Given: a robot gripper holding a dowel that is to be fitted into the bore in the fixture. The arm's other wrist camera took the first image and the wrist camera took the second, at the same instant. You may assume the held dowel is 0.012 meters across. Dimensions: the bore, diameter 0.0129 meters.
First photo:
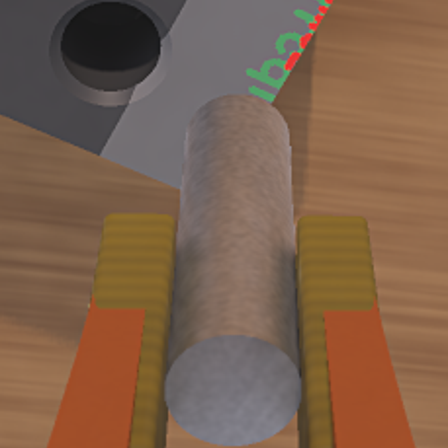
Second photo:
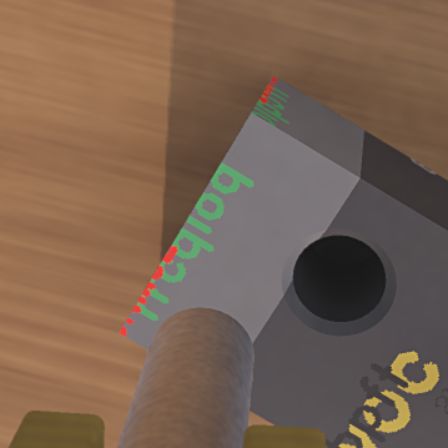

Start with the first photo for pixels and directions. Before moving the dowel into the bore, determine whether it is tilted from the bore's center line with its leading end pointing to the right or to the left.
Right
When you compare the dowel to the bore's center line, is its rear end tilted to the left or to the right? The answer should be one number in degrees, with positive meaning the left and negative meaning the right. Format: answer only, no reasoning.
+5
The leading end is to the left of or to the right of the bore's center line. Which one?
Right
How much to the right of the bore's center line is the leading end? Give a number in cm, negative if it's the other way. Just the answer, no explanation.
+1.44
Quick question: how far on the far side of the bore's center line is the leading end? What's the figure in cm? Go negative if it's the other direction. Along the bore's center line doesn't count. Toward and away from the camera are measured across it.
+0.12
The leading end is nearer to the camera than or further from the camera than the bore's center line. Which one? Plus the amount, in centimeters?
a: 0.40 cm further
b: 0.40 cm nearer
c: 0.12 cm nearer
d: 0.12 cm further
d
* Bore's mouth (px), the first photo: (111, 51)
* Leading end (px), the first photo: (237, 140)
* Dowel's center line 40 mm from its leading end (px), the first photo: (234, 348)
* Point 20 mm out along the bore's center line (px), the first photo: (111, 122)
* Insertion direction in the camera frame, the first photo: [-0.12, -0.40, 0.91]
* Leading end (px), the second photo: (201, 356)
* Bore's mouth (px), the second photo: (338, 283)
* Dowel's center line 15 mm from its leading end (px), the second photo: (186, 428)
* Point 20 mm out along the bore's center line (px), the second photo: (330, 351)
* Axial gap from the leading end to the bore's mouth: 2.48 cm
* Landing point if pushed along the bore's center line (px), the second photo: (234, 271)
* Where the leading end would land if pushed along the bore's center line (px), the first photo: (222, 50)
